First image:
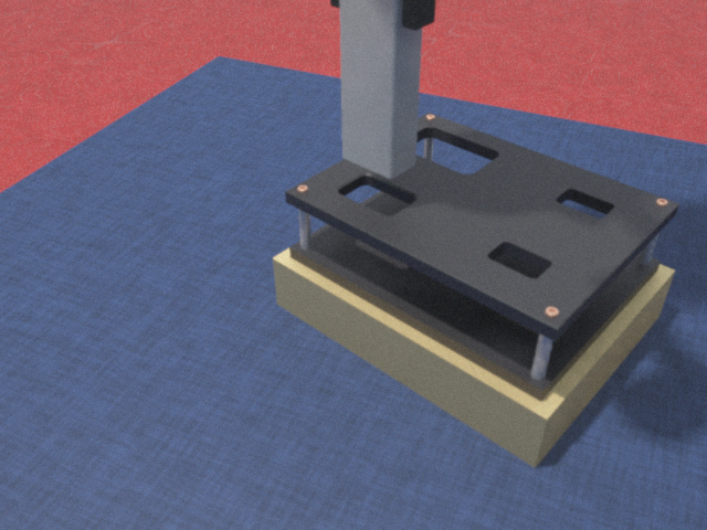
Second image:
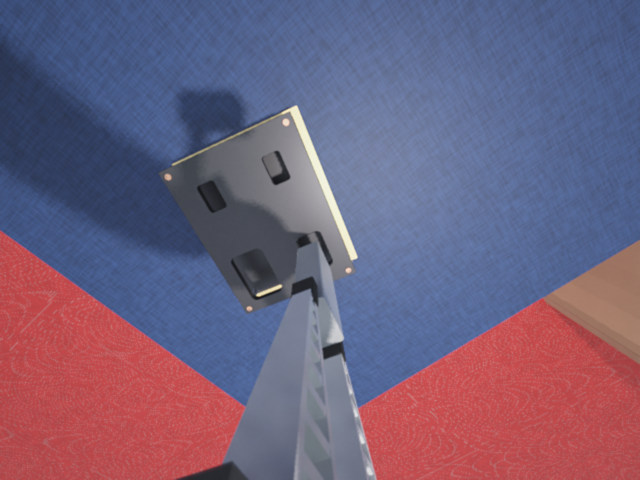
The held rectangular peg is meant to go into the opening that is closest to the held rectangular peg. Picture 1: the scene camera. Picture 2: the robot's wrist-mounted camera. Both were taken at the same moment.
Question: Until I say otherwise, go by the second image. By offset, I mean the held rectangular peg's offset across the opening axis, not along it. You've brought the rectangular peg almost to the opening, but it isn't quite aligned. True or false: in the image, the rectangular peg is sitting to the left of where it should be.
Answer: True
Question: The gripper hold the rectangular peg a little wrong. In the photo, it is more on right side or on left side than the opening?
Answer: Left side
